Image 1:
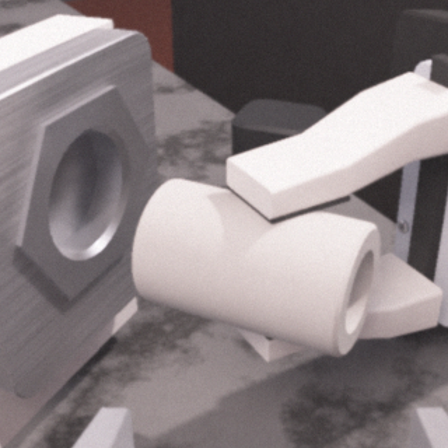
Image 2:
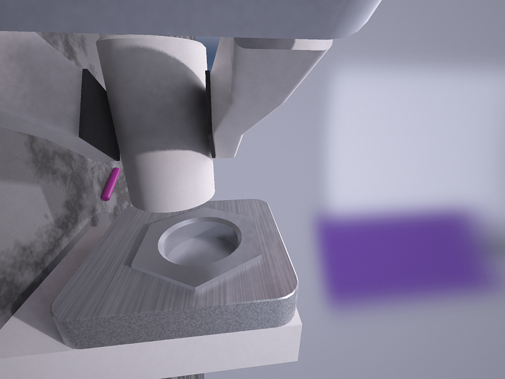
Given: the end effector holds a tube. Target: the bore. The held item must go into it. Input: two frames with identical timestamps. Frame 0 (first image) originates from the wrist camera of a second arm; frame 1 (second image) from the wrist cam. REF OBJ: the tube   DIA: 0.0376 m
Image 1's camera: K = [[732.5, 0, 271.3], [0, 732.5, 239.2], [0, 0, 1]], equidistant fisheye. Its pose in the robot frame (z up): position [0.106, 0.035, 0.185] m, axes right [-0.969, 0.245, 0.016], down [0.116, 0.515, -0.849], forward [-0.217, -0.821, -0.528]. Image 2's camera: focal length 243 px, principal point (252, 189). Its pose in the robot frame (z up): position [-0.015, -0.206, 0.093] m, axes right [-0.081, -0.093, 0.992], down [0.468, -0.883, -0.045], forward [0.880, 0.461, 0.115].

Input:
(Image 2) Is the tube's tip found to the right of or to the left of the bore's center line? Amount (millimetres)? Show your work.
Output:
Tip at (174, 193), bore at (201, 237)
Gap along the axis ≈ 26.2 mm
Pushed straight in, it lands at (180, 239)
Its miss has a component of 20.4 px to the left
Scale that way ≈ 2.01 px/mm
Offset = 20.4 / 2.01 = 10.1 mm
Final answer: left, 10.1 mm
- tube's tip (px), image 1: (166, 240)
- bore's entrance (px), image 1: (92, 193)
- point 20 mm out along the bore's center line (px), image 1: (146, 207)
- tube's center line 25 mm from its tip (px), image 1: (241, 260)
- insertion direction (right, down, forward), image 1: [-0.91, -0.23, 0.34]
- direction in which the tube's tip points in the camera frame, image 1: [-0.91, -0.23, 0.34]
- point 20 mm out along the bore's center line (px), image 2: (197, 203)
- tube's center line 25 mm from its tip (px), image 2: (167, 140)
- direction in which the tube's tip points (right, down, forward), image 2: [-0.01, 0.91, 0.40]
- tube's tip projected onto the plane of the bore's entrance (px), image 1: (96, 221)
